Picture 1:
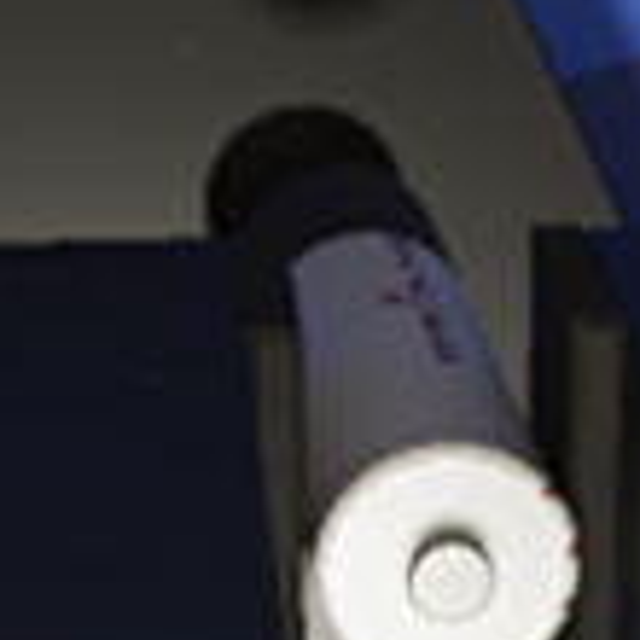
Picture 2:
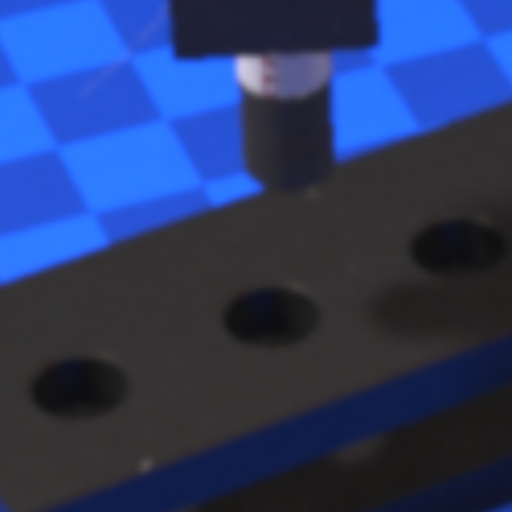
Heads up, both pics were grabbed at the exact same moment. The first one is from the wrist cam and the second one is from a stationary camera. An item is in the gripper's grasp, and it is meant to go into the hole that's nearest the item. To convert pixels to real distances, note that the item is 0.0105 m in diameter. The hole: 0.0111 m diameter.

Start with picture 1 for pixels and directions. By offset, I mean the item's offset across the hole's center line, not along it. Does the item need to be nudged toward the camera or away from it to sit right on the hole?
Away from it
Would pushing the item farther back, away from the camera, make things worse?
No
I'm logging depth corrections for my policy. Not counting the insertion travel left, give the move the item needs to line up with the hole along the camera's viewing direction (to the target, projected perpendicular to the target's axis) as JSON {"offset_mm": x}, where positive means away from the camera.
{"offset_mm": 3}
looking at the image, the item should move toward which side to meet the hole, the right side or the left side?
the left side
